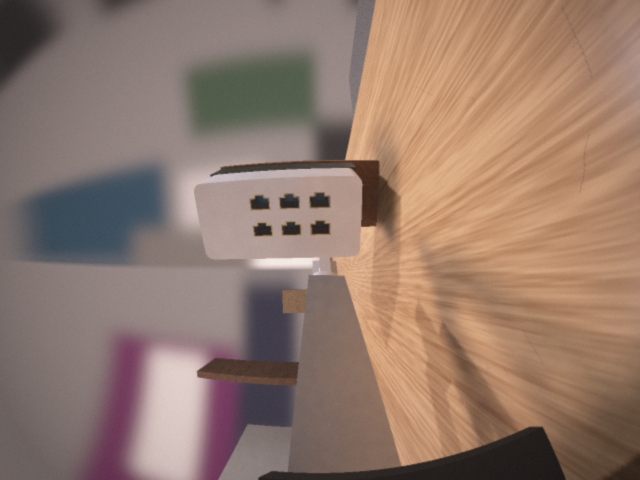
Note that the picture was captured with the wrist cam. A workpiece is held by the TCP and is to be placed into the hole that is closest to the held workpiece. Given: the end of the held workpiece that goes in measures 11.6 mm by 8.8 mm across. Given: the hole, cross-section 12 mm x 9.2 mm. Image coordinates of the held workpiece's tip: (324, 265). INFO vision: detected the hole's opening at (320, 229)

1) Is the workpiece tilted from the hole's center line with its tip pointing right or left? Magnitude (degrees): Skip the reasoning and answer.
0°
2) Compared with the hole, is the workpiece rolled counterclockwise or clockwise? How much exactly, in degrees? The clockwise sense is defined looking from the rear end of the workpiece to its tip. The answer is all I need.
Clockwise, 3°
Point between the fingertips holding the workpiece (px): (325, 301)
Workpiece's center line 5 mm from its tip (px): (324, 271)
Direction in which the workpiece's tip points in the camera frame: [-0.01, -0.45, 0.89]
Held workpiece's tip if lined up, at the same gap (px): (321, 262)
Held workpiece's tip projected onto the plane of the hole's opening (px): (322, 231)
